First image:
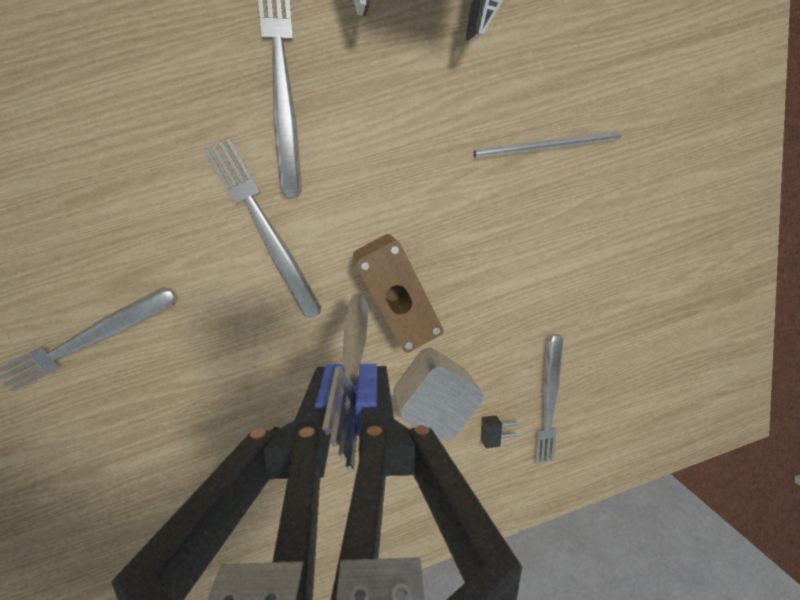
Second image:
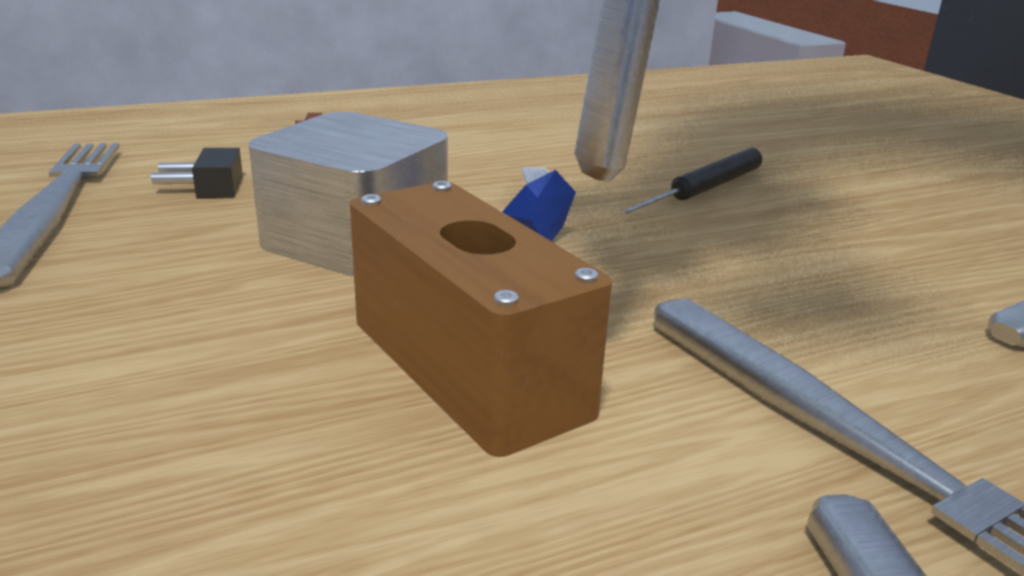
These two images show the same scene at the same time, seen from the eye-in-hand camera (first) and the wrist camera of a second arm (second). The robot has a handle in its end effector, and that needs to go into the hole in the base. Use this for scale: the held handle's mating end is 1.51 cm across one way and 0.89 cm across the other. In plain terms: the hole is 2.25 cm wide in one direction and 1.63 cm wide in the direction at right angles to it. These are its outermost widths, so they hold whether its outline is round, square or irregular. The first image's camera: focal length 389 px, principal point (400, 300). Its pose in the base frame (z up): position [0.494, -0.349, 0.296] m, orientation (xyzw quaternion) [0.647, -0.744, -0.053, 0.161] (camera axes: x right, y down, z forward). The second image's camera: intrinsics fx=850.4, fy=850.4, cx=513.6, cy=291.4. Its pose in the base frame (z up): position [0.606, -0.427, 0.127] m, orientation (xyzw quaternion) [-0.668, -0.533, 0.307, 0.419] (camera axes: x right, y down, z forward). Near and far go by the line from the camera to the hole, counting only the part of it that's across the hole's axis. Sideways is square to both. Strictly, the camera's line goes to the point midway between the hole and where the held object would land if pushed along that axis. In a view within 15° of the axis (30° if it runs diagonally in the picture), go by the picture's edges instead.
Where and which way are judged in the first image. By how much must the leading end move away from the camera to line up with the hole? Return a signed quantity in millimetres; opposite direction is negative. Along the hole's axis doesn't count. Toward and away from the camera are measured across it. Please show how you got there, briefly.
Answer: The first image: leading end at (359, 302), hole at (399, 300)
The second image: leading end at (596, 175), hole at (477, 236)
Let g be the gap along the axis, d the offset away from the first image's camera, and s the offset to the right in the first image
s ≈ -24.8 mm
In the first image it looks -11.5 mm out along the axis: 0.33 g + 0.93 d + 0.13 s = -11.5
In the second image it looks 15.7 mm out along the axis: 0.91 g + 0.36 d - 0.18 s = 15.7
Solving: g = 18.5 mm, d = -15.4 mm
Answer: +15.4
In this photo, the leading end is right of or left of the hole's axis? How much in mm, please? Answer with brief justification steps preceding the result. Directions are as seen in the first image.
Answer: Leading end at (359, 302), hole at (399, 300)
Gap along the axis ≈ 18.2 mm
Pushed straight in, it lands at (358, 294)
Its miss has a component of 35.7 px left
Scale that way ≈ 1.44 px/mm
Offset = 35.7 / 1.44 = 24.8 mm
Answer: 24.8 mm left
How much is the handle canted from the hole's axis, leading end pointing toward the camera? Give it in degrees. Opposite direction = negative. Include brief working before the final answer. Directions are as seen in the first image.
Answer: Leading end at (359, 302)
50 mm back along its center line: (355, 335)
If it were straight, that would be at (366, 330)
The difference has a component of 0.5 px away from the camera
At about 1.79 px/mm, that's 0.5 / 1.79 = 0.3 mm
Its back end leans asin(0.3 / 50) = 0° that way
Answer: 0
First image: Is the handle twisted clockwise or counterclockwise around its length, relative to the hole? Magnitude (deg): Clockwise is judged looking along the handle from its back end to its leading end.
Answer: 3 degrees clockwise
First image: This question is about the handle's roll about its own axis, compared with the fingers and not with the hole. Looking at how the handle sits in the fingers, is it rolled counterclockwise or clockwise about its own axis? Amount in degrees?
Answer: 24 degrees counterclockwise
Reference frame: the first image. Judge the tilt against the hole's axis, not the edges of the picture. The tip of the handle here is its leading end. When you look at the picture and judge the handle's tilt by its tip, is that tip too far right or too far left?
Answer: The tip is too far right.
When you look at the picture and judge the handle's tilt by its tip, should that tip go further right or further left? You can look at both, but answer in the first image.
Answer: The tip should go further left.
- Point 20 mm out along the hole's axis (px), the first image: (404, 308)
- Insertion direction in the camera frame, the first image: [-0.17, -0.29, 0.94]
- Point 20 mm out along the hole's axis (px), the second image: (478, 162)
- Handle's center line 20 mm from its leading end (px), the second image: (612, 94)
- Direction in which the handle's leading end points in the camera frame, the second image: [-0.15, 0.91, 0.39]
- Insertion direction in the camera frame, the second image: [-0.04, 0.89, 0.46]
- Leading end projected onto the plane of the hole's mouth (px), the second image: (590, 243)
